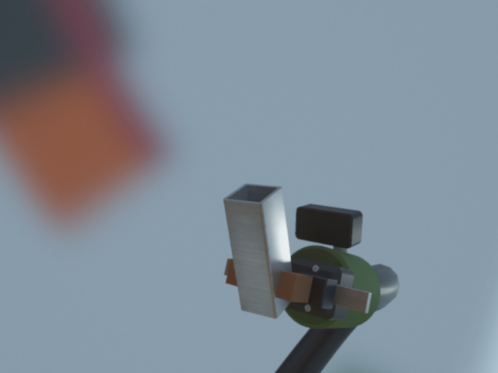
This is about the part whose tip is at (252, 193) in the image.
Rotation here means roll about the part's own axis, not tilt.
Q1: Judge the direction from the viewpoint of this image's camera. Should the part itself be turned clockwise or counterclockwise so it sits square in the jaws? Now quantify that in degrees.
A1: clockwise, 4°

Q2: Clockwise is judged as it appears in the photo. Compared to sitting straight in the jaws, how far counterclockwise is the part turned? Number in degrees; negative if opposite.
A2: 4

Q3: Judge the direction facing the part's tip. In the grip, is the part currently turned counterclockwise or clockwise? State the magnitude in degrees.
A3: counterclockwise, 4°
